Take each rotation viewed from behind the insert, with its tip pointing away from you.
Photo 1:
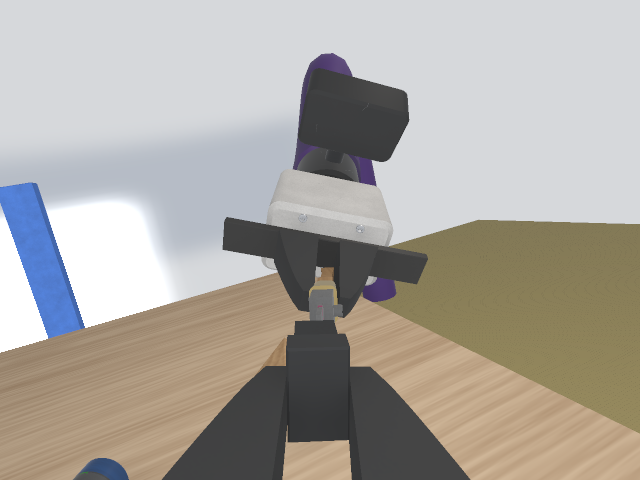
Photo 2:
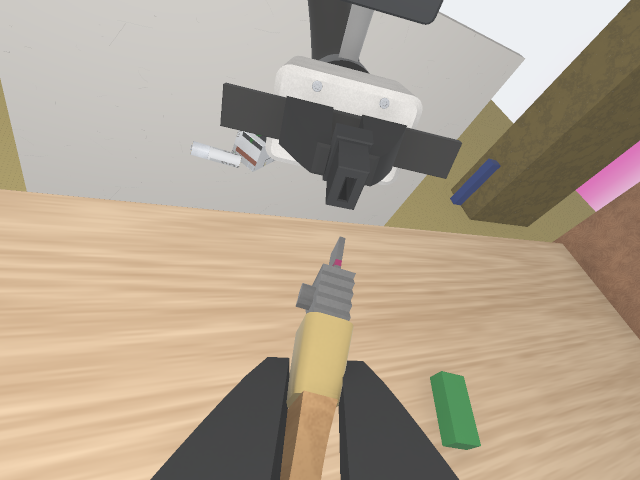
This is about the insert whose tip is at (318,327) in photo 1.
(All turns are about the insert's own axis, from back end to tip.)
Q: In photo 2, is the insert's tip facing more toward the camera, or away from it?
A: Away

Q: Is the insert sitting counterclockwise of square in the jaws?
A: No

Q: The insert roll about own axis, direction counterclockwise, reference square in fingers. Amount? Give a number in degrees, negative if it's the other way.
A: -14

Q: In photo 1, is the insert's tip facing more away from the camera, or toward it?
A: Toward
